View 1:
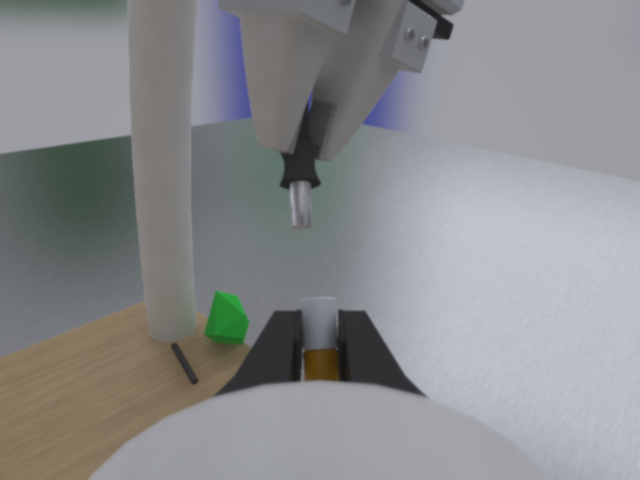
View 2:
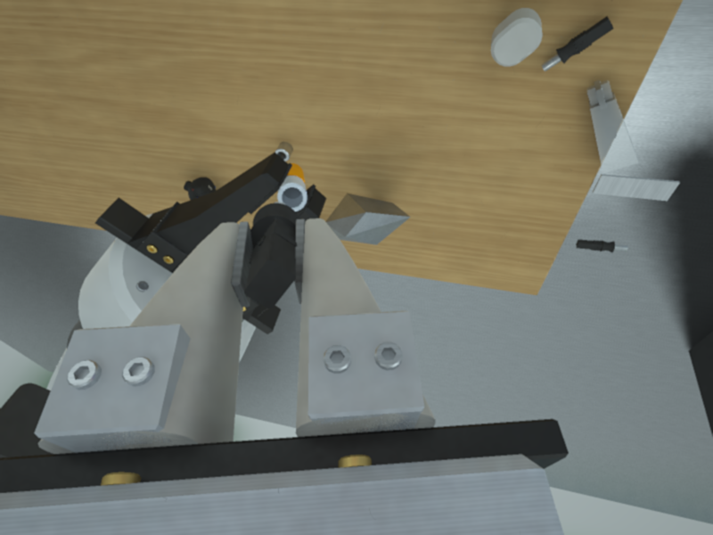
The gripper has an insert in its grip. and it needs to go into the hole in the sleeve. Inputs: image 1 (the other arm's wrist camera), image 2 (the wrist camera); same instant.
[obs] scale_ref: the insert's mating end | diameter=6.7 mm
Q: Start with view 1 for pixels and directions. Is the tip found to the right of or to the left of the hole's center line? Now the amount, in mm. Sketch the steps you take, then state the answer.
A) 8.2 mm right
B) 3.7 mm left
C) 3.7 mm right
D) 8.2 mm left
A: Tip at (302, 227), hole at (317, 298)
Gap along the axis ≈ 22.5 mm
Pushed straight in, it lands at (305, 298)
Its miss has a component of 12.1 px left
Scale that way ≈ 3.26 px/mm
Offset = 12.1 / 3.26 = 3.7 mm
Final answer: B
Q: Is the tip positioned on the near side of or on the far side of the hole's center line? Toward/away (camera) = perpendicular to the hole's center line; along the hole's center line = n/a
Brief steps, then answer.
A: View 1: tip at (302, 227), hole at (317, 298)
View 2: tip at (278, 211), hole at (292, 197)
Let g be the gap along the axis, d the offset away from view 1's camera, and s the offset to the right in view 1
s ≈ -3.7 mm
In view 1 it looks 22.6 mm out along the axis: 1.0 g - 0.09 d = 22.6
In view 2 it looks 4.5 mm out along the axis: 0.23 g - 0.74 d + 0.64 s = 4.5
Solving: g = 22.4 mm, d = -2.3 mm
Final answer: Near side
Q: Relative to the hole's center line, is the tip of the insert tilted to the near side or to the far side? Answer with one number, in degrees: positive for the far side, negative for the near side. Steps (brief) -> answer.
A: Tip at (302, 227)
20 mm back along its center line: (299, 166)
If it were straight, that would be at (299, 166)
The difference has a component of 0.4 px to the near side
At about 1.1 px/mm, that's 0.4 / 1.1 = 0.4 mm
Its tail end leans asin(0.4 / 20) = 1° that way, so its tip points to the far side
Final answer: +1
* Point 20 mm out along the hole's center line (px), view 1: (314, 235)
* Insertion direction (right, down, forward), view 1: [0.05, 0.98, -0.21]
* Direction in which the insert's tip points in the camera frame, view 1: [0.05, 0.98, -0.19]
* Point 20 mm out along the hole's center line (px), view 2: (292, 212)
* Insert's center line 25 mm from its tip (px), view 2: (275, 239)
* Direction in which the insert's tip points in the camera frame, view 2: [-0.15, -0.40, 0.91]
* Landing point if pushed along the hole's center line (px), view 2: (280, 195)
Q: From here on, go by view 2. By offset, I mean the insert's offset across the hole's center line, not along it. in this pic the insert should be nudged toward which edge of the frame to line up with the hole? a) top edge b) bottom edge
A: b
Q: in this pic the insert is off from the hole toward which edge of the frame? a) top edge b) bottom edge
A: a
